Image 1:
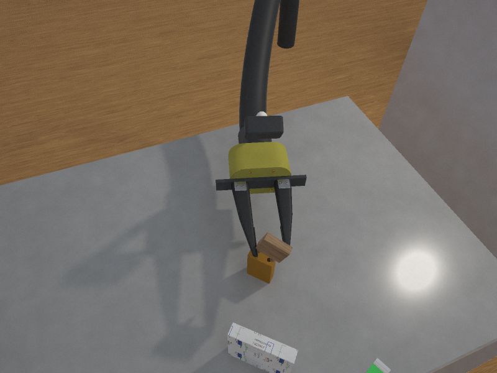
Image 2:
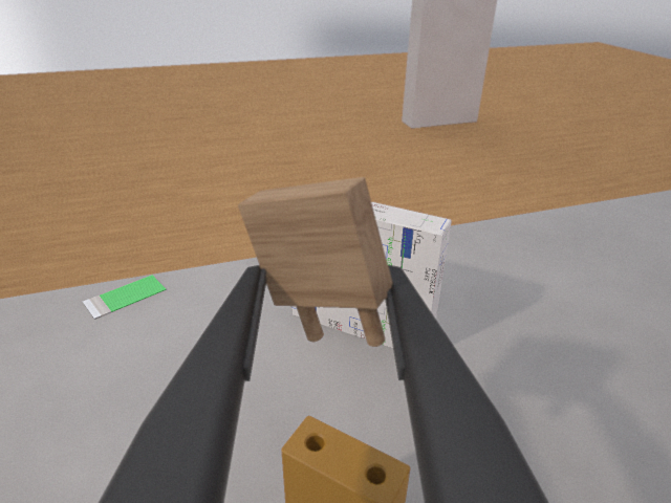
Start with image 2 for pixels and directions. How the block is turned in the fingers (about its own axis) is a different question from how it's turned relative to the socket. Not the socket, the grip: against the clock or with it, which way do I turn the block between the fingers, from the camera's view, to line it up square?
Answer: against
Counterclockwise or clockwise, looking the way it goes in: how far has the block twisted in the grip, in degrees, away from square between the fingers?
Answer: clockwise, 31 degrees
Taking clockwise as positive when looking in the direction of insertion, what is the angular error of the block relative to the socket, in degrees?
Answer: -3°
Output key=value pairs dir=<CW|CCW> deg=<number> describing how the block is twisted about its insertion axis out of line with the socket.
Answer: dir=CCW deg=3
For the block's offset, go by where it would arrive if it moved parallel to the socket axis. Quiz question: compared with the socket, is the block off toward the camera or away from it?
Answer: Away from it
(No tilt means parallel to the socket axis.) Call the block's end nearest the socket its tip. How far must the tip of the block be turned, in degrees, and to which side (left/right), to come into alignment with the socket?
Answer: 17 degrees, left
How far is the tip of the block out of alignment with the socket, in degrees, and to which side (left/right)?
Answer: 17 degrees, right
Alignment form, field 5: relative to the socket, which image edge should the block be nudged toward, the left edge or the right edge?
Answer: Right edge
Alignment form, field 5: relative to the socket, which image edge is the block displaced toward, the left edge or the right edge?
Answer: Left edge
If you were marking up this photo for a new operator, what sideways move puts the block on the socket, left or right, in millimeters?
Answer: Right, 1.1 mm
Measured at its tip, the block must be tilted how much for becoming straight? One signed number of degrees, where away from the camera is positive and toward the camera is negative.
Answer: +10°
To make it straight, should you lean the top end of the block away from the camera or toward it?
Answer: toward
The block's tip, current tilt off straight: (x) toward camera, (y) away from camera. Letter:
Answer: x
